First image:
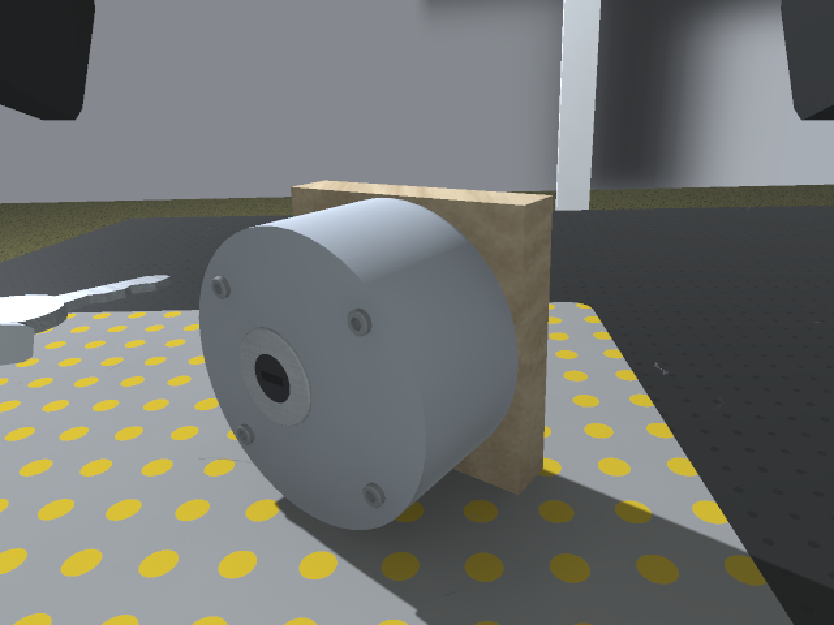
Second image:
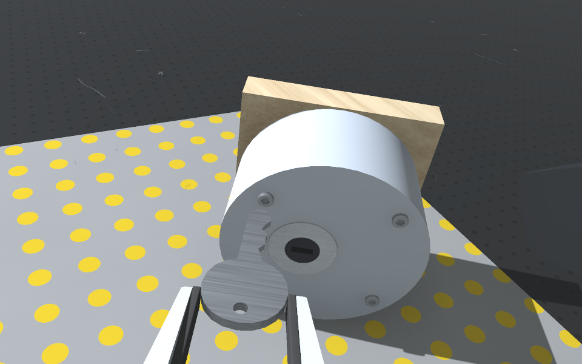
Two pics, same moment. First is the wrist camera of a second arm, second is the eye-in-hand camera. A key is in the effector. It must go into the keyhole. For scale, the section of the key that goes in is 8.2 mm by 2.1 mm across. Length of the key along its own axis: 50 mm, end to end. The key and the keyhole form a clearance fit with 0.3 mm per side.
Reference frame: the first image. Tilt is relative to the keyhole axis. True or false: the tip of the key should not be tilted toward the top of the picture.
False
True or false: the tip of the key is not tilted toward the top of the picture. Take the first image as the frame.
True
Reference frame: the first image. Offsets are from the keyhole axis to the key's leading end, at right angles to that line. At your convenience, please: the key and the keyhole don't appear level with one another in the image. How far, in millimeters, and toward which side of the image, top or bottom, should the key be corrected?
Toward the bottom, 33.4 mm
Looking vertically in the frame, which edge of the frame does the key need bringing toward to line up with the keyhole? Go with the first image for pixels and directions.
The bottom edge
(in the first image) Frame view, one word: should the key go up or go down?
down
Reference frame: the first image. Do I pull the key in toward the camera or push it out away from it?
Pull it in toward the camera, 4.4 mm.
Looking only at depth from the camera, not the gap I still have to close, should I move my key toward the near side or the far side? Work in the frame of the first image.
Toward the near side.
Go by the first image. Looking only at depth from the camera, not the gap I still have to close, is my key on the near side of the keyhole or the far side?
It's on the far side.
